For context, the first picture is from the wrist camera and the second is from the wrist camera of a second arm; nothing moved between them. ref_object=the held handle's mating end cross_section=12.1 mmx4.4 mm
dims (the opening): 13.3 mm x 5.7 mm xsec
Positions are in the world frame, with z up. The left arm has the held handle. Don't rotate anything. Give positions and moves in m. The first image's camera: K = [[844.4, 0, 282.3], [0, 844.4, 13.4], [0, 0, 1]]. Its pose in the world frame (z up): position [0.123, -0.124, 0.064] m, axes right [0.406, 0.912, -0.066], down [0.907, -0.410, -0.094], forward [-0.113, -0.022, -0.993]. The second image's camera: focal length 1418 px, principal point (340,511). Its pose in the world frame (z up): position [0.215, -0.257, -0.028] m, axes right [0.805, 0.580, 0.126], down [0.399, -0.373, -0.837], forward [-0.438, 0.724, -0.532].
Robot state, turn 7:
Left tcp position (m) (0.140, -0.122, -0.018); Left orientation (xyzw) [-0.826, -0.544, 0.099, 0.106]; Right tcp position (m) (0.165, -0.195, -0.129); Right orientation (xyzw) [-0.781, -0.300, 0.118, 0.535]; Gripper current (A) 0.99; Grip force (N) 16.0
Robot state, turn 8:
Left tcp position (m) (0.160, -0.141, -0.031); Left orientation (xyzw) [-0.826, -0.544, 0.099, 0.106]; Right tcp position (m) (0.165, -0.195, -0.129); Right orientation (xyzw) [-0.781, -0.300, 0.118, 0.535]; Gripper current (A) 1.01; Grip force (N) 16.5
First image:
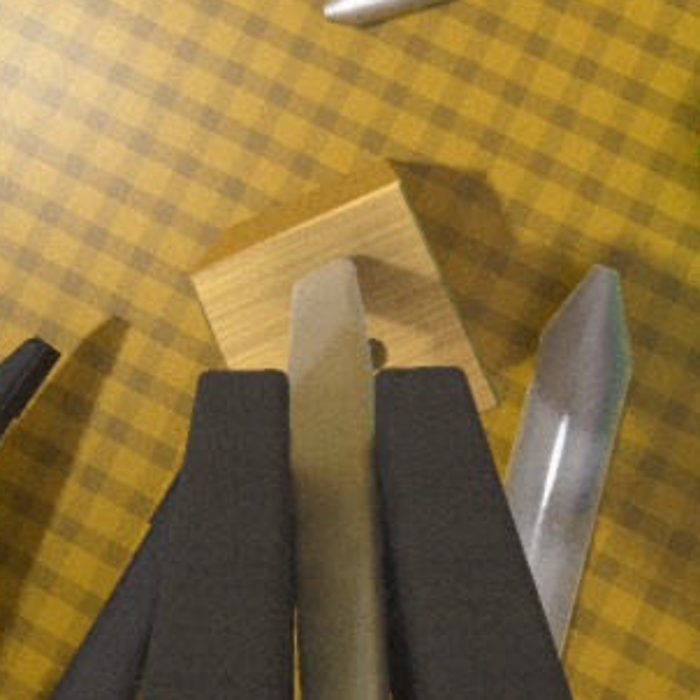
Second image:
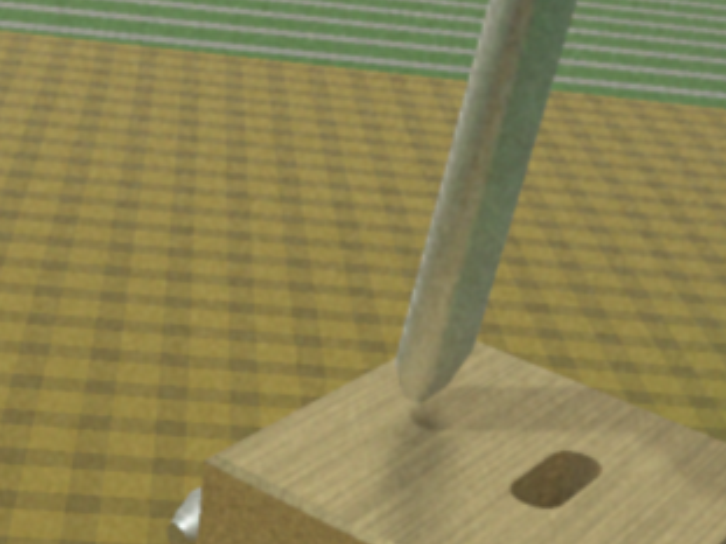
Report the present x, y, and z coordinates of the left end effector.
(0.160, -0.141, -0.031)
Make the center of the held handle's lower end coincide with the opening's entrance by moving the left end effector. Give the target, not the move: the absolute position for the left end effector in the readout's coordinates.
(0.177, -0.143, -0.033)
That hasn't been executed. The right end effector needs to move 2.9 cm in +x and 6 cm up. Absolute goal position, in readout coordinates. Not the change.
(0.194, -0.195, -0.069)
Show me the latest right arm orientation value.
[-0.781, -0.300, 0.118, 0.535]
